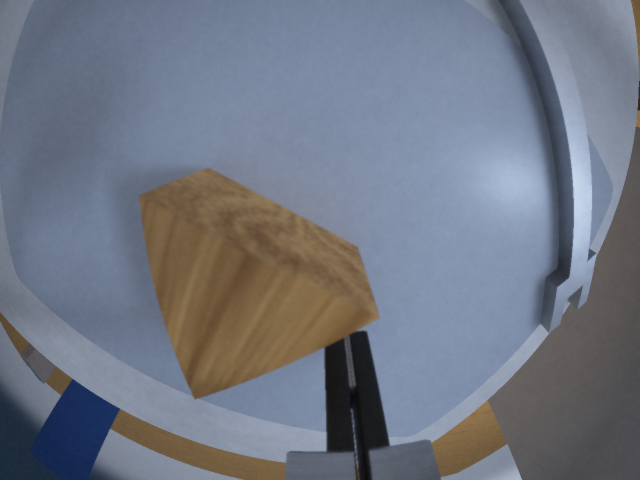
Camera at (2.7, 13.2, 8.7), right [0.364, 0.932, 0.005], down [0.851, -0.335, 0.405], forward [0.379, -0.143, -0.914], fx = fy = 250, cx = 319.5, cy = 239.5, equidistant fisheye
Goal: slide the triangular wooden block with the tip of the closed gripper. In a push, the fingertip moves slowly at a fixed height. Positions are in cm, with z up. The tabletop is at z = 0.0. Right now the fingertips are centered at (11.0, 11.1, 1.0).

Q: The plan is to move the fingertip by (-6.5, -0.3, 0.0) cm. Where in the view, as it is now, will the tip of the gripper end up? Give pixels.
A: (273, 215)

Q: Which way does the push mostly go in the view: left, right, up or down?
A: up

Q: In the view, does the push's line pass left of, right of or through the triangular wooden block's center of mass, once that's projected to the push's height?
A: Right of it

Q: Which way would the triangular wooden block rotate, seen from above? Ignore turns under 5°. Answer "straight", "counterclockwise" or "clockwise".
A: counterclockwise
